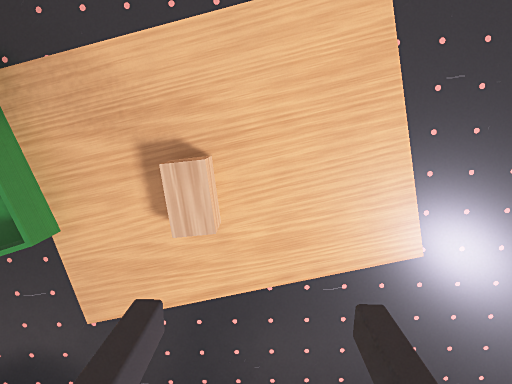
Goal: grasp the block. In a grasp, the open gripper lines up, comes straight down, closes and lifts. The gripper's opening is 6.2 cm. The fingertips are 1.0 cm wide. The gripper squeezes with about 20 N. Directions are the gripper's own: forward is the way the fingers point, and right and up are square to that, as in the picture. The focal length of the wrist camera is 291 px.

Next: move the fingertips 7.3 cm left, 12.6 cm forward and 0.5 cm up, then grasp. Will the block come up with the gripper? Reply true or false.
false

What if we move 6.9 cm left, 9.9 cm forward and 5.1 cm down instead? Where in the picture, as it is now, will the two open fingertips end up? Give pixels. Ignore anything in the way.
(116, 288) and (204, 290)

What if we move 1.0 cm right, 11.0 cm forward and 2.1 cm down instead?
(230, 245) and (317, 247)
